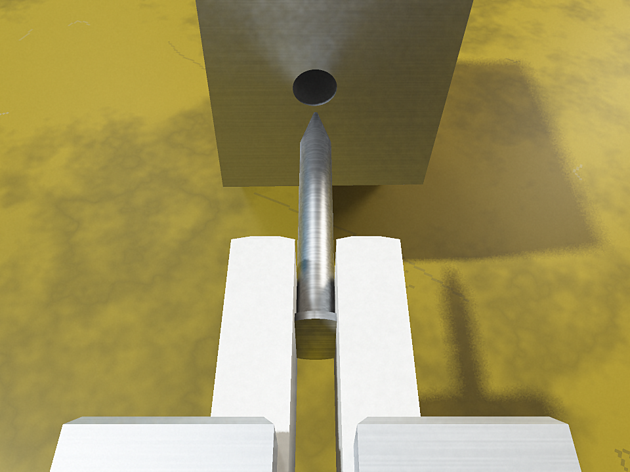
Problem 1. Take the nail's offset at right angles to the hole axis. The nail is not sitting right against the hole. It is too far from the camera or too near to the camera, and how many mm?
Too far from the camera, by 3 mm.

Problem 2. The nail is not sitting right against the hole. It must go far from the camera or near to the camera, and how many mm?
Near to the camera, by 3 mm.

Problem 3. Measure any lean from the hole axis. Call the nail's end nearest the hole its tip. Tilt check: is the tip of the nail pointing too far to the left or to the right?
right

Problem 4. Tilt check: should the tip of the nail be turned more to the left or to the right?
left
